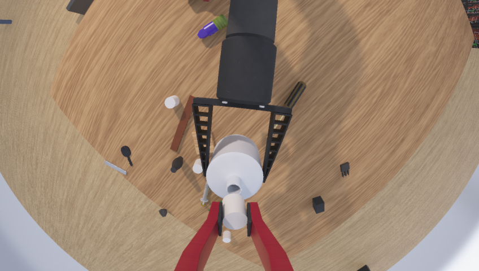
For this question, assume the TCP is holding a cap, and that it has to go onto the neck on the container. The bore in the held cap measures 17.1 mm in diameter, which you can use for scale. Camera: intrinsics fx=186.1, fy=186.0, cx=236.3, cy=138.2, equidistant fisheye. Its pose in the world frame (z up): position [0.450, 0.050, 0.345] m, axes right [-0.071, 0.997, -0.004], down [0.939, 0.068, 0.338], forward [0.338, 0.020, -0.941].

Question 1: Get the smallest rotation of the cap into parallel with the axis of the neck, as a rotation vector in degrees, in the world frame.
[6, 1, 0]
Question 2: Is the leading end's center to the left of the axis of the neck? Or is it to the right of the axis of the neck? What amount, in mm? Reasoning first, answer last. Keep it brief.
Leading end at (233, 202), neck at (233, 189)
Gap along the axis ≈ 13.6 mm
Pushed straight on, it lands at (233, 193)
Its miss has a component of 0.3 px to the right
Scale that way ≈ 1.0 px/mm
Offset = 0.3 / 1.0 = 0.3 mm
Final answer: Right, 0.3 mm
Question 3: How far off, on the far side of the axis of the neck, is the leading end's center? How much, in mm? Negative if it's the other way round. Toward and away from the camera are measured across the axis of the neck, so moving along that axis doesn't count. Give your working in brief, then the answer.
Leading end at (233, 202), neck at (233, 189)
Gap along the axis ≈ 13.6 mm
Pushed straight on, it lands at (233, 193)
Its miss has a component of 3.8 px further from the camera
Scale that way ≈ 0.8 px/mm
Offset = 3.8 / 0.8 = 4.7 mm
Final answer: 4.7
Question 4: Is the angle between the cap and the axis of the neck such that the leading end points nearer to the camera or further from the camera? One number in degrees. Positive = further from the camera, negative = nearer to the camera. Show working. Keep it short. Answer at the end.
Leading end at (233, 202)
20 mm back along its center line: (234, 216)
If it were straight, that would be at (232, 216)
The difference has a component of 0.2 px nearer to the camera
At about 0.82 px/mm, that's 0.2 / 0.82 = 0.2 mm
Its back end leans asin(0.2 / 20) = 1° that way, so its leading end points further from the camera
Final answer: 1
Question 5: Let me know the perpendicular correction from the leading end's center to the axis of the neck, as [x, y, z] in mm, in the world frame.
[-4.8, -0.3, 0.0]
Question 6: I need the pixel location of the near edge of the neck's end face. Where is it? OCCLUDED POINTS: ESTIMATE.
(234, 183)
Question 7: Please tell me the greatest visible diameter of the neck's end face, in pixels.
16 px
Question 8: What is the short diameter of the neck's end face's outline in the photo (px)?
13 px
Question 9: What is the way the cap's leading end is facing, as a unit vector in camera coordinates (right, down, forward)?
[-0.08, -0.33, 0.94]
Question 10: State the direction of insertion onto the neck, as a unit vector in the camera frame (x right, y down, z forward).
[0.03, -0.33, 0.94]
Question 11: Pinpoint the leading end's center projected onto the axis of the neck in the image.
(233, 198)
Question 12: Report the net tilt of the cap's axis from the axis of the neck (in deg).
6°
